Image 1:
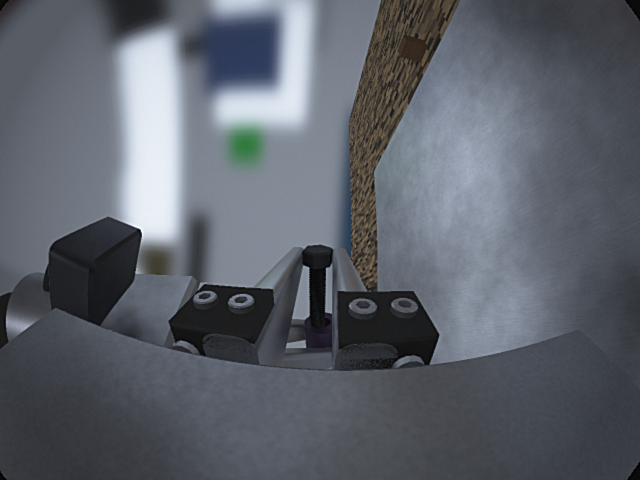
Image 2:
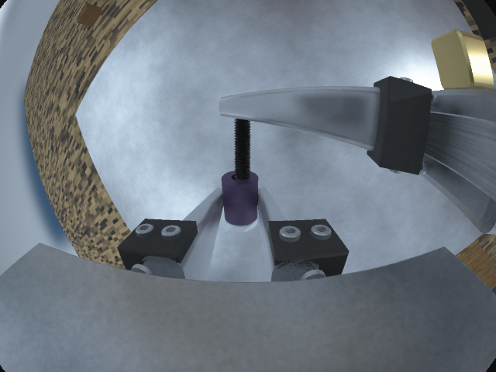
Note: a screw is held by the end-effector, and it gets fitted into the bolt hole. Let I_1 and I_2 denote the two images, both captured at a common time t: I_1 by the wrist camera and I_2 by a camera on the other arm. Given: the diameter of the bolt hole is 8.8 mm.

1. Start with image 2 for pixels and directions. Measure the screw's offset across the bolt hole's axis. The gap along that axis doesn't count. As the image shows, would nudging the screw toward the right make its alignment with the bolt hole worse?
Yes

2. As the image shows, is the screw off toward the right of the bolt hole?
Yes

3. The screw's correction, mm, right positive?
-1.5 mm

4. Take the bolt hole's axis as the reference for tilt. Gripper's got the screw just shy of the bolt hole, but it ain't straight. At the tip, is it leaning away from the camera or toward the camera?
Toward

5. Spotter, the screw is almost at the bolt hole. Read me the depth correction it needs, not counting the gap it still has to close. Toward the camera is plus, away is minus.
-3.2 mm

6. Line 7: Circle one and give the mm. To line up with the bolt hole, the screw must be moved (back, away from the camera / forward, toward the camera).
Back, away from the camera, 3.2 mm

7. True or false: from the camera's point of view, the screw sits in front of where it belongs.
True
